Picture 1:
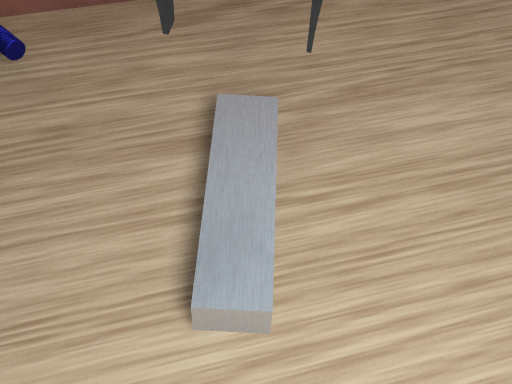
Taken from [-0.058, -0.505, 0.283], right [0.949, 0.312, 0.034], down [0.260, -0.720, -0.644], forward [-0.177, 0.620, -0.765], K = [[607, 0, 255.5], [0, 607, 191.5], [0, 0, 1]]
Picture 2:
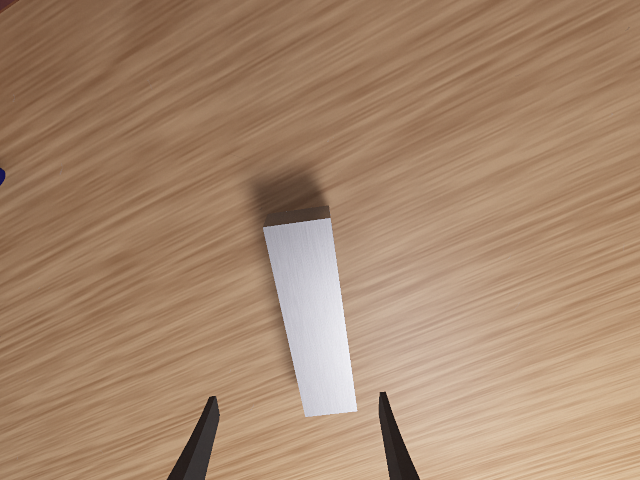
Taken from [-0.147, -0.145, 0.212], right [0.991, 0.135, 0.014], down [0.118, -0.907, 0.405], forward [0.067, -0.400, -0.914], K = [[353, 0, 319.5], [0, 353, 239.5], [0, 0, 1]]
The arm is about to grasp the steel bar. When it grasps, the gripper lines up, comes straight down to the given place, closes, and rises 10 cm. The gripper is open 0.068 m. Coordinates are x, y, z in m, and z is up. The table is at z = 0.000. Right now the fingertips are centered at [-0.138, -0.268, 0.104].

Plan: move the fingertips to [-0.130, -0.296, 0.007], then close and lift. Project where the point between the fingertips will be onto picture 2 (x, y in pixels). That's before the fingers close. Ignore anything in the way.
[311, 318]

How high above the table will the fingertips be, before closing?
0.007 m

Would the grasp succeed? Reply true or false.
true

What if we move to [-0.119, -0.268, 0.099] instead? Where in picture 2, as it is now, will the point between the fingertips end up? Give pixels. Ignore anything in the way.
[343, 397]

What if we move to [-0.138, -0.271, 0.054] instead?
[301, 332]

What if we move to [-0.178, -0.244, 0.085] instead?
[215, 319]

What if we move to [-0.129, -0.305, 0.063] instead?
[310, 391]

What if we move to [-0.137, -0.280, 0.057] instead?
[301, 349]

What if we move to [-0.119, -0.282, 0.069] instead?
[333, 371]

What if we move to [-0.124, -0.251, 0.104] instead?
[336, 375]

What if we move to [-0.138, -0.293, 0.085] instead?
[294, 408]
